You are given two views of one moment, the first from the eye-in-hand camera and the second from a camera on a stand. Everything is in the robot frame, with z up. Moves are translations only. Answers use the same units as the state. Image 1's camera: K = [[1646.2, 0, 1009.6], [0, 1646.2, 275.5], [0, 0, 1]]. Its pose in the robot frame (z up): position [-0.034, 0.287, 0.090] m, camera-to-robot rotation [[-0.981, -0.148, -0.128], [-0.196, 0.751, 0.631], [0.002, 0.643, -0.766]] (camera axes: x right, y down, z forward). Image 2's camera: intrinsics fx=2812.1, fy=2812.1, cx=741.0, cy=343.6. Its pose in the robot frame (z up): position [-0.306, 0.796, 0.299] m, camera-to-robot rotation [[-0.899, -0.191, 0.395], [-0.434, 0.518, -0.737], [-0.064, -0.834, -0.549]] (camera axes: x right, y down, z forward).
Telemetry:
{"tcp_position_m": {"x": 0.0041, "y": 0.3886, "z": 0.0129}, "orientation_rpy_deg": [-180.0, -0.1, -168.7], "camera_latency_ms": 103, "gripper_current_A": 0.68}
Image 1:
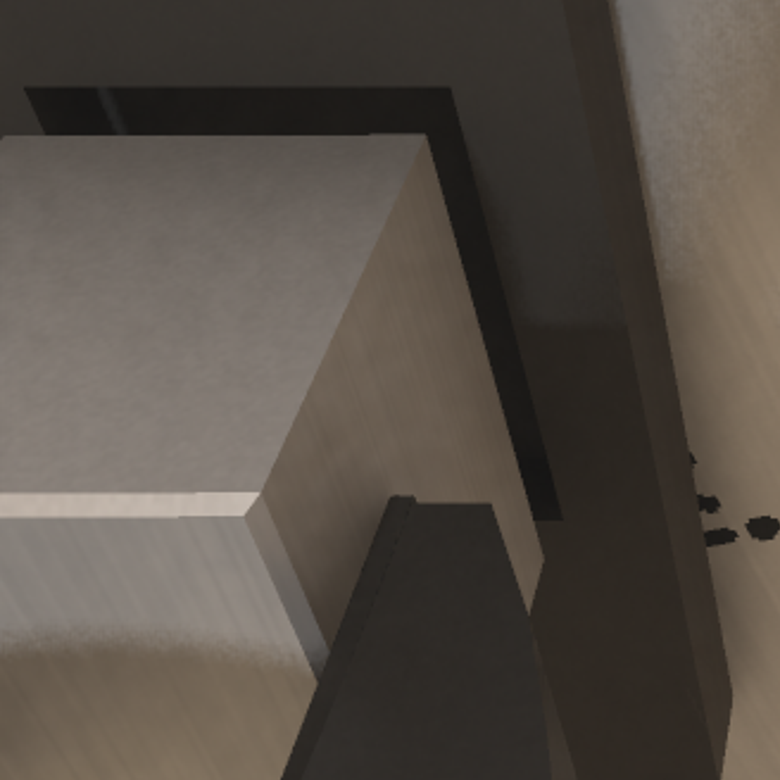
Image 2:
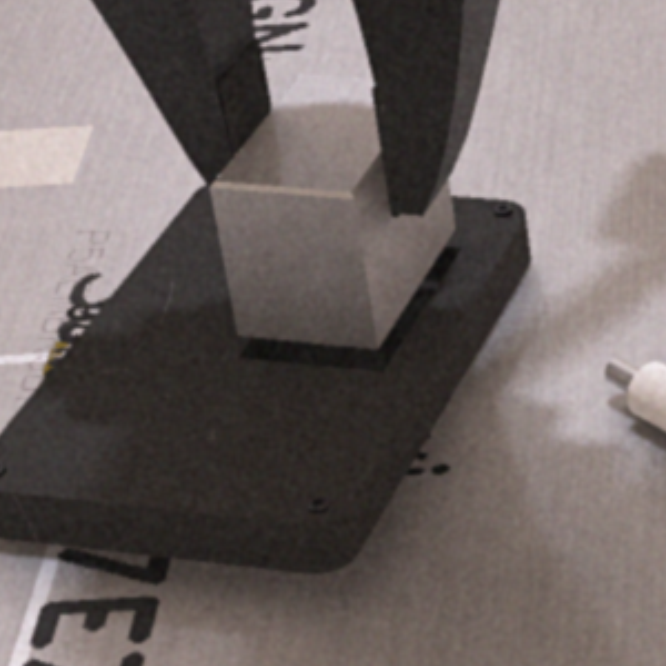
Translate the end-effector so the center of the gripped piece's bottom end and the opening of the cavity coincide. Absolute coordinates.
{"x": 0.0042, "y": 0.3885, "z": 0.0086}

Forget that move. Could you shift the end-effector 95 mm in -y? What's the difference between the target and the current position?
{"x": 0.0000, "y": -0.0950, "z": 0.0000}

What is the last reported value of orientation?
[-180.0, -0.1, -168.7]
